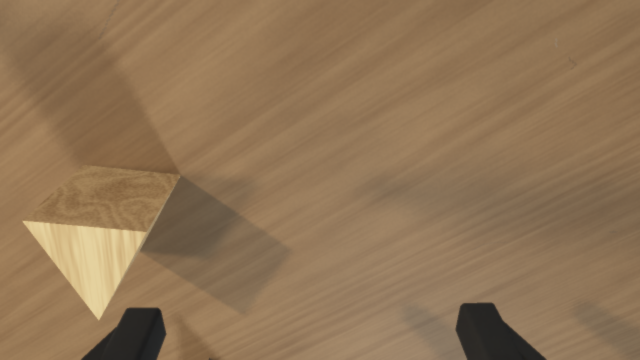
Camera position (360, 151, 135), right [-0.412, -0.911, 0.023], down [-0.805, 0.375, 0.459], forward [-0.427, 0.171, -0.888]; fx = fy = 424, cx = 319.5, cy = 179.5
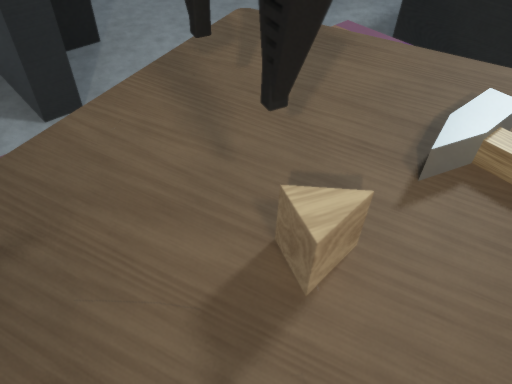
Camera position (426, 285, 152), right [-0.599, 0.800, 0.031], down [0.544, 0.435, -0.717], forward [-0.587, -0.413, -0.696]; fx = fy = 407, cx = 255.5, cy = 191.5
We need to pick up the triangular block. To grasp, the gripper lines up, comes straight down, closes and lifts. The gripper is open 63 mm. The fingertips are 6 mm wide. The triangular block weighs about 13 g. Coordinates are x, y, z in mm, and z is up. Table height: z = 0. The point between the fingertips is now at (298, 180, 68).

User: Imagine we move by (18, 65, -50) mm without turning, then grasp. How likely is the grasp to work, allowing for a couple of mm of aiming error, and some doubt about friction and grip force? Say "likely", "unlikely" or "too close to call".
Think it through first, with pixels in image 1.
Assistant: Open fingertips: (10, 232) and (204, 230)
Their height above the table: 18 mm
Way in: clear.
The fingers overlap it by 17 mm from their tips.
Width at the pads: 23 mm
Once gripped, the pads press on it about 25° from head-on.
Weight: about 13 g
Center of mass: (115, 226), 2 mm horizontally from the middle of where it's gripped
The pads can hold that.
Answer: likely

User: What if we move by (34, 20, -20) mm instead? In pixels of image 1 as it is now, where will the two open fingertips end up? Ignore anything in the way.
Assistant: (34, 185) and (308, 183)
